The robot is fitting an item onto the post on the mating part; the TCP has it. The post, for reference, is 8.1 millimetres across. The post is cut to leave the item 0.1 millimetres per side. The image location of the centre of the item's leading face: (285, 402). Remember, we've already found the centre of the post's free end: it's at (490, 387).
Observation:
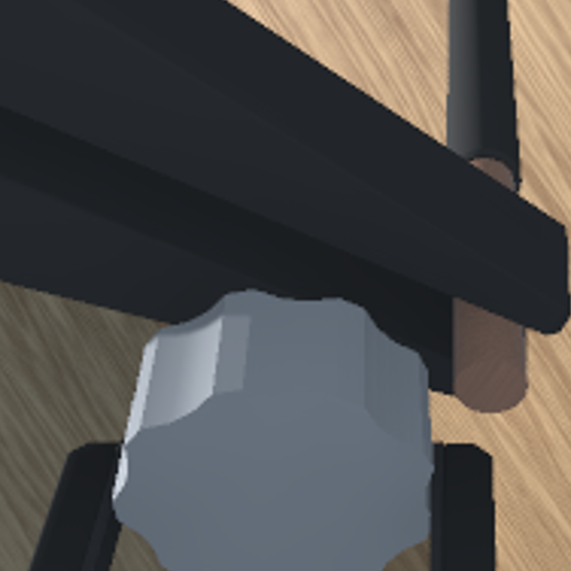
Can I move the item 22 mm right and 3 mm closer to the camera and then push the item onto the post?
Not yet. Swing the item's back end 4° left, pivoting on its leading end. Then make that move, and push it straight on.
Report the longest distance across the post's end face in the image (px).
74
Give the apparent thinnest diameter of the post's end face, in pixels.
52
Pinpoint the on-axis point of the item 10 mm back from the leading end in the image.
(280, 471)
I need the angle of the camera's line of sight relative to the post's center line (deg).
44
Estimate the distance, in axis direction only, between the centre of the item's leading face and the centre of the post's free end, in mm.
1
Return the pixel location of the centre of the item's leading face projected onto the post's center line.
(491, 396)
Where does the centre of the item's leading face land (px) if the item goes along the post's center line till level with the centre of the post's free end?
(286, 393)
